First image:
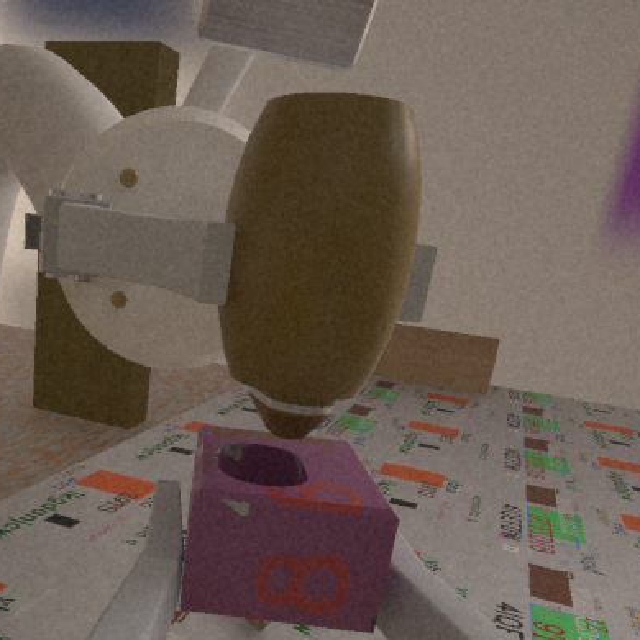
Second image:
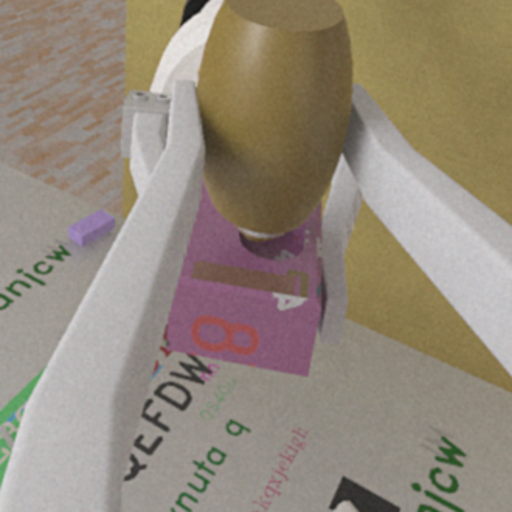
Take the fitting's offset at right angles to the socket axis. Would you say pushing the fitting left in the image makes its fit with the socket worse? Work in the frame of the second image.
Yes

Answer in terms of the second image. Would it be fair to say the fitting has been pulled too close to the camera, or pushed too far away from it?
pulled

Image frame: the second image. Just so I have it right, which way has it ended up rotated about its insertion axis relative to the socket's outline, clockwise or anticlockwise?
Anticlockwise

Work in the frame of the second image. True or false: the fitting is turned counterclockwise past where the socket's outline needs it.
True
